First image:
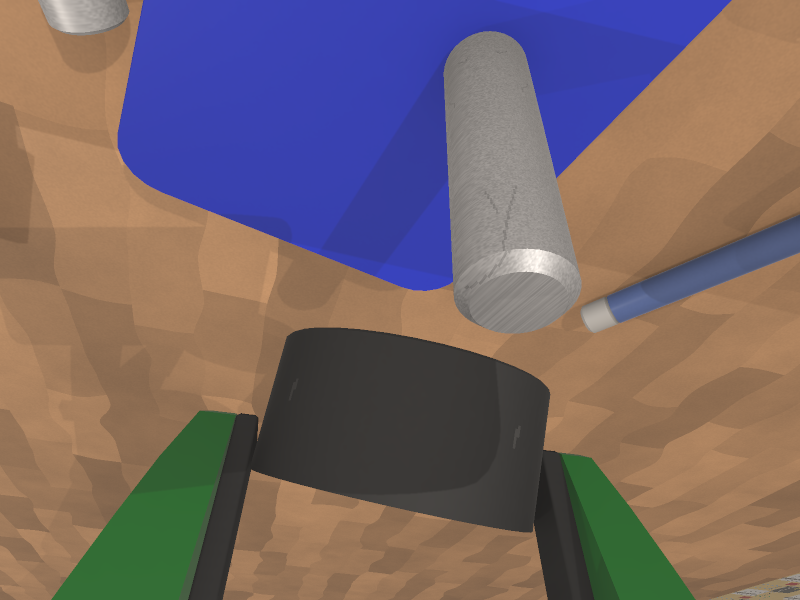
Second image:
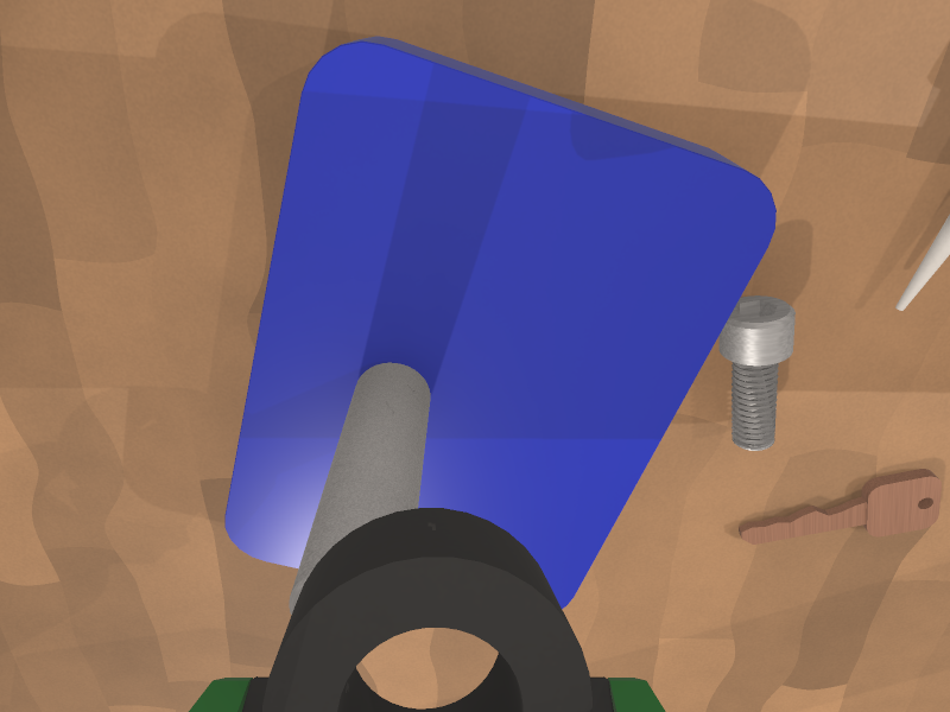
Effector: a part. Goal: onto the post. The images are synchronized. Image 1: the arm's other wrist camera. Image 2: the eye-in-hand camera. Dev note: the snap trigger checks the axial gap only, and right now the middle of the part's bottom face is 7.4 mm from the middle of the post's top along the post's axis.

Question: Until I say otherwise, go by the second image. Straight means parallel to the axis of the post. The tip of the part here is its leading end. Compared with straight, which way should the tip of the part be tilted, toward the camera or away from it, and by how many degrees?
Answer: Toward the camera, 24°
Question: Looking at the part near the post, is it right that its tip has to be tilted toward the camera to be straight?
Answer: Yes
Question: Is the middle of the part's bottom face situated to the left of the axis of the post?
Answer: No
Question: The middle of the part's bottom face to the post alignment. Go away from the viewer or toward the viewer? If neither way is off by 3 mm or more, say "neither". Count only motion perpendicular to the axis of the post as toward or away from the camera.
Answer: Away
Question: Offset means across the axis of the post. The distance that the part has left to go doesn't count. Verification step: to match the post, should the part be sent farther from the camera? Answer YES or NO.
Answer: YES
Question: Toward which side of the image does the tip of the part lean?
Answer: Left
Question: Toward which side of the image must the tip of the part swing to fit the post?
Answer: Right
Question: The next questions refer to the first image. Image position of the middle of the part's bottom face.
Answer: [415, 369]
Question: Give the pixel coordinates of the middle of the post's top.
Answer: [518, 304]
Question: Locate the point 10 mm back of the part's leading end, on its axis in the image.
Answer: [398, 453]
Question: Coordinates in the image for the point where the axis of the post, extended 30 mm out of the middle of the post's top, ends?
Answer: [555, 565]
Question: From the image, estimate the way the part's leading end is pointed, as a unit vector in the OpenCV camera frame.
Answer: [0.21, -0.93, 0.30]
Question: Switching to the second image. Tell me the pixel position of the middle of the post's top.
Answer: [345, 620]
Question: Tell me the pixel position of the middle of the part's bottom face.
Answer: [426, 637]
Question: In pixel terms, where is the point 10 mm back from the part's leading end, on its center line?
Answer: [429, 686]
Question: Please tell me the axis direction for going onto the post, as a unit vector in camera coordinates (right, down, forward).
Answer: [0.00, -0.47, 0.88]
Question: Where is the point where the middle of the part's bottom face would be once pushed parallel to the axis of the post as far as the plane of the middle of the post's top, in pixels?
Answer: [430, 588]
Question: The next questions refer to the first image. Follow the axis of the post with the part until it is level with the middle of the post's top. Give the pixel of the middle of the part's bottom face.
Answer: [416, 320]
